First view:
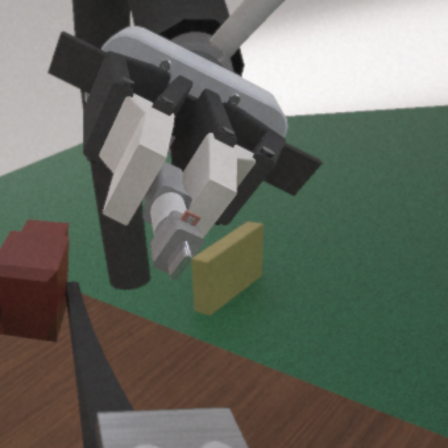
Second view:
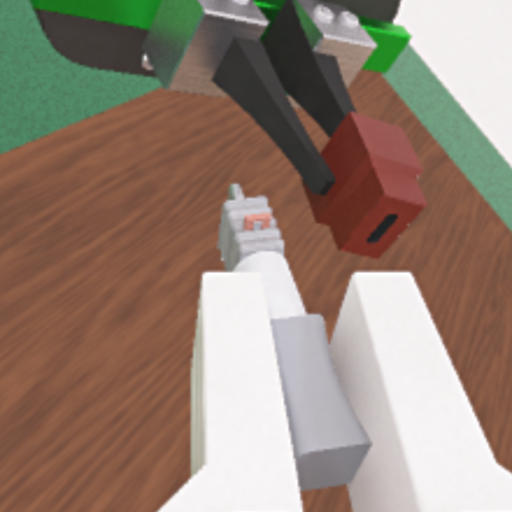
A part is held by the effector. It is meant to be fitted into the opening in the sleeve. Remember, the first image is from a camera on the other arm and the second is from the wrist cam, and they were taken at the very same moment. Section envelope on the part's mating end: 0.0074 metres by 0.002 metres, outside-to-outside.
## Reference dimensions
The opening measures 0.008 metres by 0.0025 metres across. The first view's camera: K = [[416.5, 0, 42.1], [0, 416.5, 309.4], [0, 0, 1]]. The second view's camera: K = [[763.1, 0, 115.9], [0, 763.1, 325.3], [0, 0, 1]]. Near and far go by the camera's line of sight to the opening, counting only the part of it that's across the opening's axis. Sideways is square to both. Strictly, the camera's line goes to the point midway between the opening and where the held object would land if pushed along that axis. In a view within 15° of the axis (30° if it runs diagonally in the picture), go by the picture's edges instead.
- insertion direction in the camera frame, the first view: [-0.21, 0.61, -0.76]
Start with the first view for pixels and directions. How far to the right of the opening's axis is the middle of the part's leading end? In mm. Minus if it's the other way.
31.3
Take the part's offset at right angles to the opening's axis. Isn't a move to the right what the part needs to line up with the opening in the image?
No
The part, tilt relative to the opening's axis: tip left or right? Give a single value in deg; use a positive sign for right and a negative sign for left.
5
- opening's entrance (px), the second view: (382, 228)
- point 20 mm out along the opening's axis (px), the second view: (416, 309)
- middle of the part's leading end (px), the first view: (181, 268)
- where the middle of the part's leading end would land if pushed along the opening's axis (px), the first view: (181, 268)
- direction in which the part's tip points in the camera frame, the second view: [-0.15, -0.79, 0.60]
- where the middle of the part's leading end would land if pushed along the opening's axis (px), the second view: (232, 197)
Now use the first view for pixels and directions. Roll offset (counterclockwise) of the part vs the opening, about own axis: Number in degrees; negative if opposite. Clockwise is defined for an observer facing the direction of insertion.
22
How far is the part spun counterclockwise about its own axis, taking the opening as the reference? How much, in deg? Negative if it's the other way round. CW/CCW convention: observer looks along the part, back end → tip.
22
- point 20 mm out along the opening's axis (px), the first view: (63, 212)
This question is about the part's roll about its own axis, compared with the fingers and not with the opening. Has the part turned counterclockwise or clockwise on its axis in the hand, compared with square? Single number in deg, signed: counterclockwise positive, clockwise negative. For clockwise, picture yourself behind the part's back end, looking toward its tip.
1
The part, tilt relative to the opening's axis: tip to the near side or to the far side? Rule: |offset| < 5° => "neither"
neither
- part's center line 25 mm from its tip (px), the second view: (271, 307)
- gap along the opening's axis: 0.3 mm
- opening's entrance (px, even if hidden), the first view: (48, 249)
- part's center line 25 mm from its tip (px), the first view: (169, 219)
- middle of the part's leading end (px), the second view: (232, 198)
